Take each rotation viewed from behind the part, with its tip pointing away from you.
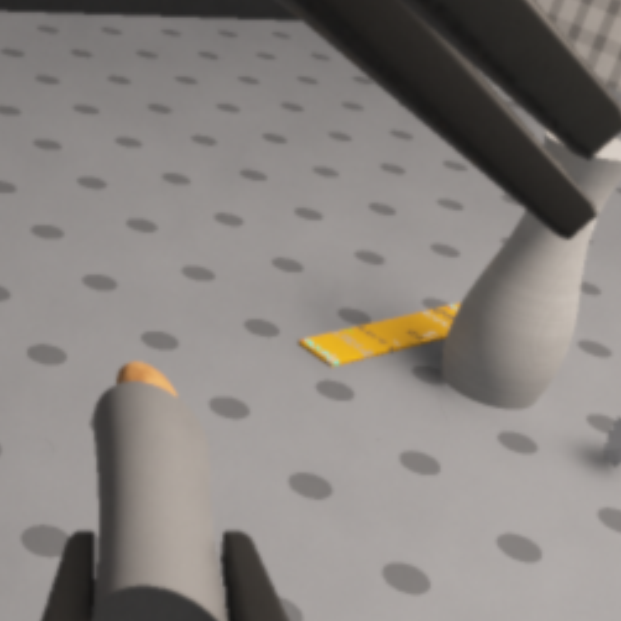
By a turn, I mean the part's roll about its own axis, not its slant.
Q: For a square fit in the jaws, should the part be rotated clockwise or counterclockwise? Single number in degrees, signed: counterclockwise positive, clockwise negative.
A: -31
